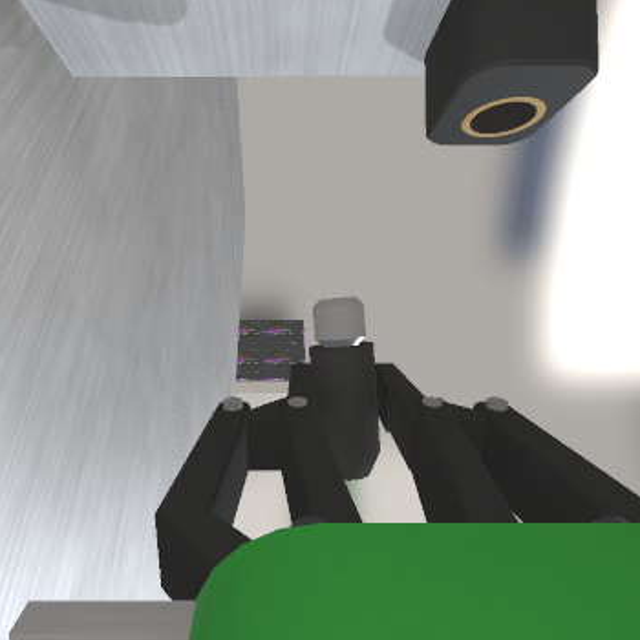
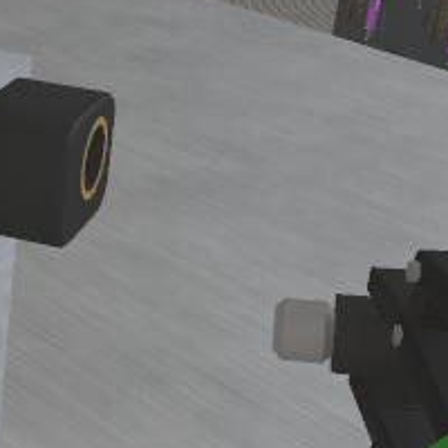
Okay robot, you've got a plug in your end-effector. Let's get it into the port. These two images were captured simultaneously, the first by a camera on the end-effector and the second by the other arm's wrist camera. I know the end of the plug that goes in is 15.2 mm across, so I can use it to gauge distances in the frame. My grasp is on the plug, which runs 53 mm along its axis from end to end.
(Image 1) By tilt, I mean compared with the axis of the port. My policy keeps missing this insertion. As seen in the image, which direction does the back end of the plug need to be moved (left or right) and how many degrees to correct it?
Left, 2 degrees

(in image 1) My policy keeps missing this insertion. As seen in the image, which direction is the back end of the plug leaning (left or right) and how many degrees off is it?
Right, 2 degrees

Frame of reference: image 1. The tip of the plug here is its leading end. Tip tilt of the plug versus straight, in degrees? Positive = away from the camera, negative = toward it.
-9°

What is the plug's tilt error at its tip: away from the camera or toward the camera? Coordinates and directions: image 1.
The tip is off by 9° toward the camera.

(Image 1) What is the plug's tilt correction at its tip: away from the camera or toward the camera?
The tip needs 9° away from the camera.

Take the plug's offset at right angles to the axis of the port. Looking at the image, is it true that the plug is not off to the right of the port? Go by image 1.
Yes

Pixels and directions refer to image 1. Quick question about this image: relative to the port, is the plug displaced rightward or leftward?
It's displaced leftward.

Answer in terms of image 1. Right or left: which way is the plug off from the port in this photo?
It's off to the left.

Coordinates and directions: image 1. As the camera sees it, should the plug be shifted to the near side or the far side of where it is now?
the near side

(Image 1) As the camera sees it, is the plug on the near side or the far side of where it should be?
the far side
